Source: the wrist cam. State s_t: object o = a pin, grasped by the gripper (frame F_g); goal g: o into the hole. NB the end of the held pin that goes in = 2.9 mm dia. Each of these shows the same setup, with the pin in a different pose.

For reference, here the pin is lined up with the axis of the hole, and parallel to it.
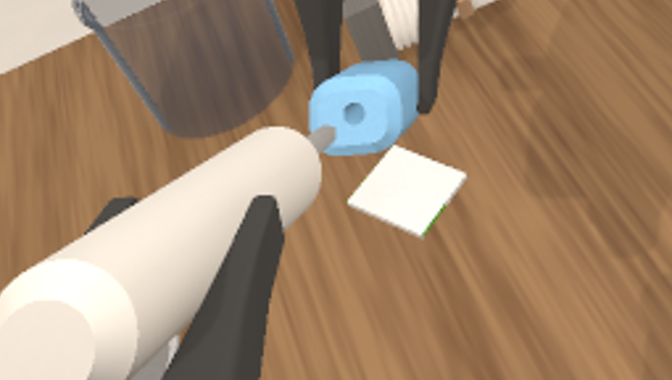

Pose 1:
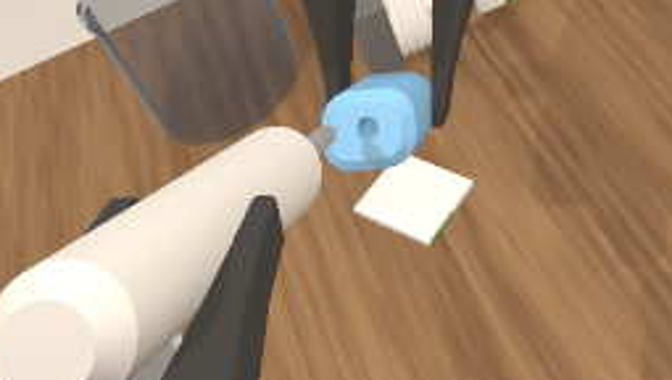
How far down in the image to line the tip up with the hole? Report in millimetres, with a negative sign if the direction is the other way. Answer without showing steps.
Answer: 1.6
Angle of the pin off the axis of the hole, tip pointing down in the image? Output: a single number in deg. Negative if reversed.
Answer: 0
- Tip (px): x=334, y=128
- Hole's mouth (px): x=367, y=128

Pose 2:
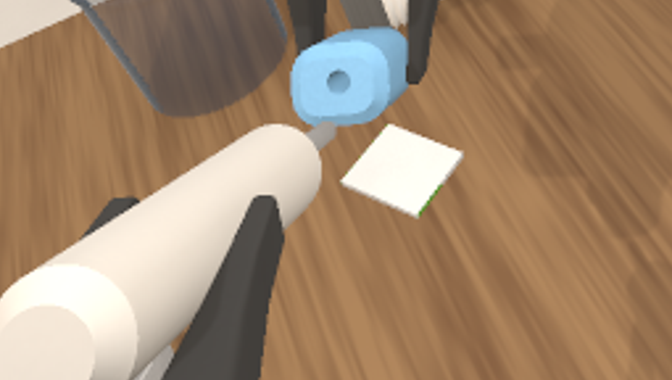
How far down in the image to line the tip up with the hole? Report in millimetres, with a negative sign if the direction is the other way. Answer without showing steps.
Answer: -5.7
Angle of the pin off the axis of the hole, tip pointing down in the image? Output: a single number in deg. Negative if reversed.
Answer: 0
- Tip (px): x=335, y=124
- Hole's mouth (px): x=338, y=82

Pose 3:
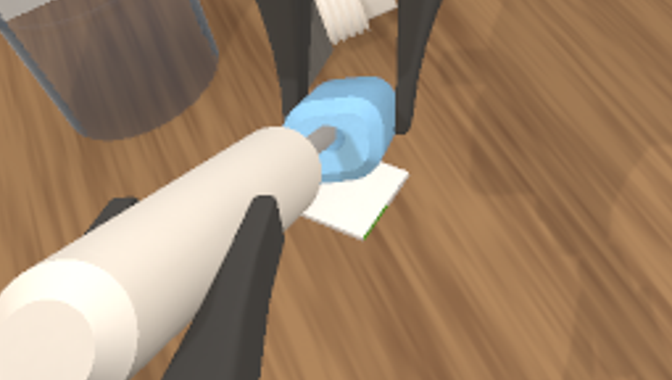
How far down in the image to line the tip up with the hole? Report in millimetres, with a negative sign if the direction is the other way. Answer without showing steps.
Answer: 1.6
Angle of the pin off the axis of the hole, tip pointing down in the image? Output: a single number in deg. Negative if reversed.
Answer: 2
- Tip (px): x=334, y=128
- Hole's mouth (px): x=332, y=139

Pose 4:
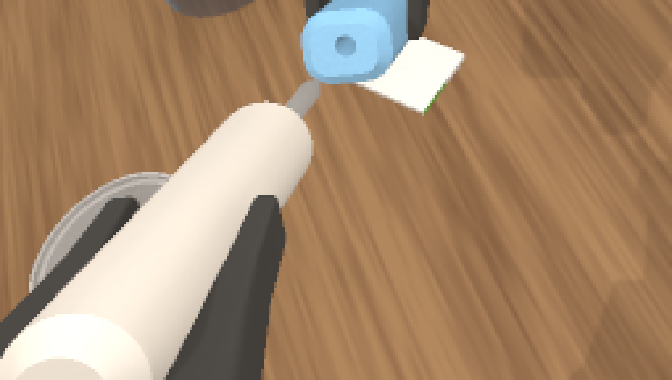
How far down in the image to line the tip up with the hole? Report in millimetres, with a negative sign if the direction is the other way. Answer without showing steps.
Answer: -0.9
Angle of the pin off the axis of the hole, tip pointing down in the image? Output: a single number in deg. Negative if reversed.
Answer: 0
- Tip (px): x=318, y=80
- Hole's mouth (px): x=345, y=46

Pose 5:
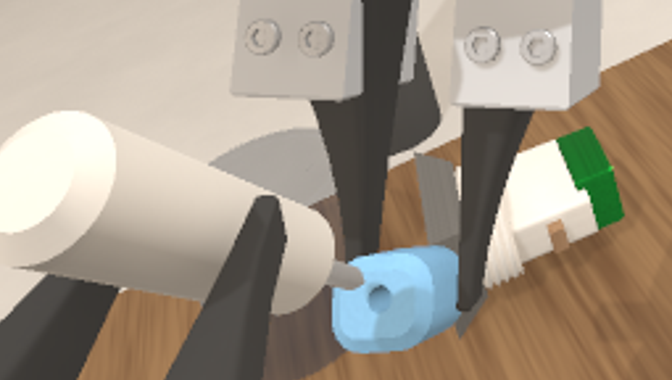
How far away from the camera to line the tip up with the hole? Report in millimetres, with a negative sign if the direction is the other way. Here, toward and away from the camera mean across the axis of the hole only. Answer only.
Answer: -1.4
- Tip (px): x=363, y=282
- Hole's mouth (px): x=379, y=299

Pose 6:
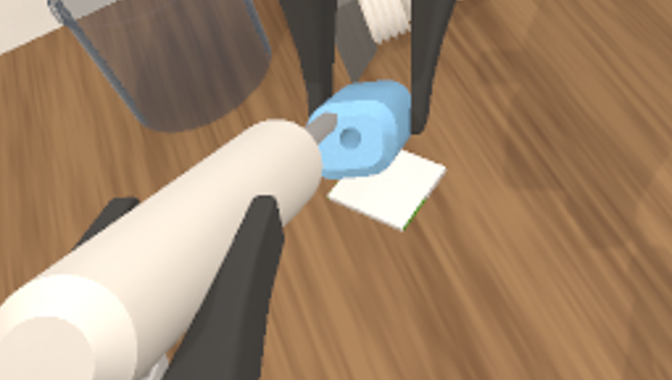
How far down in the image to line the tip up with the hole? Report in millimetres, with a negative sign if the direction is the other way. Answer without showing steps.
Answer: 7.0
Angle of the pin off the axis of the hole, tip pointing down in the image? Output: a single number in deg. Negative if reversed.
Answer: -1
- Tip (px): x=335, y=114
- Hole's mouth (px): x=350, y=138

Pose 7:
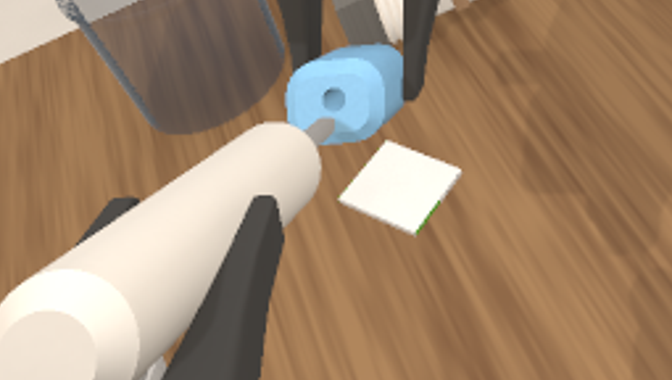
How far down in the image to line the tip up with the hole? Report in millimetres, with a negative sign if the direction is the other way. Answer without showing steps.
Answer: -2.7
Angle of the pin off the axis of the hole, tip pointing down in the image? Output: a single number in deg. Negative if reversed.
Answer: -2
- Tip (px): x=333, y=119
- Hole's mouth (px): x=333, y=99
